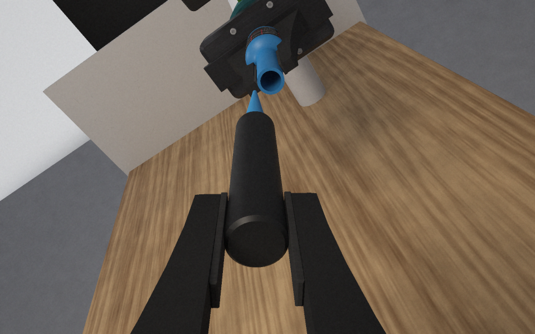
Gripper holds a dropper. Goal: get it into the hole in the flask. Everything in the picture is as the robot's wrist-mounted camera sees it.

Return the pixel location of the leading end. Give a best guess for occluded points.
(254, 92)
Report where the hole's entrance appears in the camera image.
(270, 81)
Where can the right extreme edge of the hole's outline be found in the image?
(281, 80)
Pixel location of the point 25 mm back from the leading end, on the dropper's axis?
(255, 107)
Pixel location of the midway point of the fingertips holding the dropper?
(256, 202)
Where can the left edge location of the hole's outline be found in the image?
(260, 82)
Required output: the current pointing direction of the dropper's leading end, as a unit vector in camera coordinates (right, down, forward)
[-0.03, -0.45, 0.89]
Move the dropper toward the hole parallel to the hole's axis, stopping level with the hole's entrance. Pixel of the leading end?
(254, 89)
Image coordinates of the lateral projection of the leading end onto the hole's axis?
(271, 84)
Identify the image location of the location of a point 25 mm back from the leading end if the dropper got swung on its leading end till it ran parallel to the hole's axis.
(255, 107)
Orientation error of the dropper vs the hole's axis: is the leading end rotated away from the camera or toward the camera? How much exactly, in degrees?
0.0°
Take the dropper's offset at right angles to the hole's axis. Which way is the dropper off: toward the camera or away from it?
Away from the camera, 3.5 mm.
